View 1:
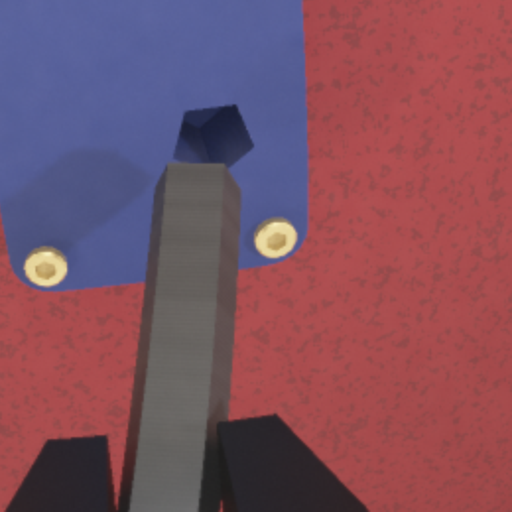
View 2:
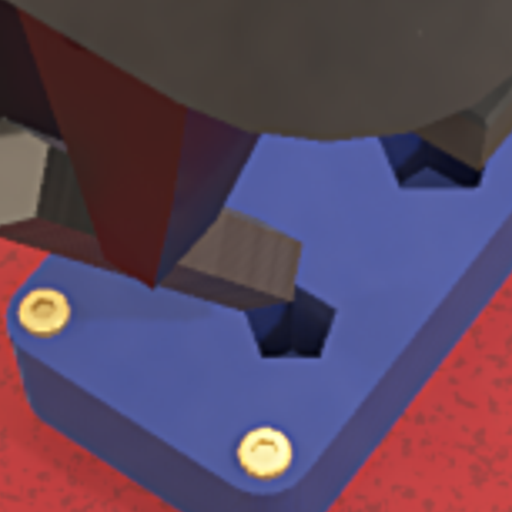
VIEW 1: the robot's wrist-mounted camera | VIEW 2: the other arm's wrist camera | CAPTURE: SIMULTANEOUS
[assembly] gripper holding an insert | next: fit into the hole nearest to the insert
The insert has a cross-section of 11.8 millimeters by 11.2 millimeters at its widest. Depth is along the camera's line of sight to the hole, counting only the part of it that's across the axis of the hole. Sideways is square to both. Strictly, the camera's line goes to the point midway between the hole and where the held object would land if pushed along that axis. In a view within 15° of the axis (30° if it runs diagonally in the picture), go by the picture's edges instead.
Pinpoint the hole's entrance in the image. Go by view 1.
[213, 140]
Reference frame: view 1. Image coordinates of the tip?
[197, 182]
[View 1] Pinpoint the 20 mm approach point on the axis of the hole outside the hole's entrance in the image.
[237, 209]
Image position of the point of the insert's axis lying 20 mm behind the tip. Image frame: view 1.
[186, 324]
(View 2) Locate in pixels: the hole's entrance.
[290, 323]
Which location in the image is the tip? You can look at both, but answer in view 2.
[263, 267]
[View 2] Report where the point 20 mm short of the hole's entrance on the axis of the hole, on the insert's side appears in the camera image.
[289, 239]
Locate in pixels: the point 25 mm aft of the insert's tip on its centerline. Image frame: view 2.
[156, 229]
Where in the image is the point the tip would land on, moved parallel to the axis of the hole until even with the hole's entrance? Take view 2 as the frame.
[264, 311]
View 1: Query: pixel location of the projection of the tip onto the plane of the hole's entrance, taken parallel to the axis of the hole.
[187, 147]
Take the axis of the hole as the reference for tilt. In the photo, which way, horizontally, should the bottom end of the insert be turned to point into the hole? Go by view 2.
Left
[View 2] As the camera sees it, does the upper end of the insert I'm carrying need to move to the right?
Yes
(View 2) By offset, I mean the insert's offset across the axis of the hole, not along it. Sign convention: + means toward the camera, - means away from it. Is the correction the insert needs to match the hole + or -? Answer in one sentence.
The correction is +.
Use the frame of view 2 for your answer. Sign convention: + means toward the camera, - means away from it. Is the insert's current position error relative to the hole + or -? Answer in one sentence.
The error is -.
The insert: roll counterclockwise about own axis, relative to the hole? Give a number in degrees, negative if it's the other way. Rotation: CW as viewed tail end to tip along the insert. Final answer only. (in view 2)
0
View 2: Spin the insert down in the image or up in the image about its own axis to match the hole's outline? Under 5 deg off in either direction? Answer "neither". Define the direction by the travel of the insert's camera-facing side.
neither
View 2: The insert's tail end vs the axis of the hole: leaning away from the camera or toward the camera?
toward
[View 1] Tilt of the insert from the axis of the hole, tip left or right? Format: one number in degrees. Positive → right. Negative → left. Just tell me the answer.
18
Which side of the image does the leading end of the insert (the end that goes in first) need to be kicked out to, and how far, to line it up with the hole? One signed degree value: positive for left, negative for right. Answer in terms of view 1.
18°
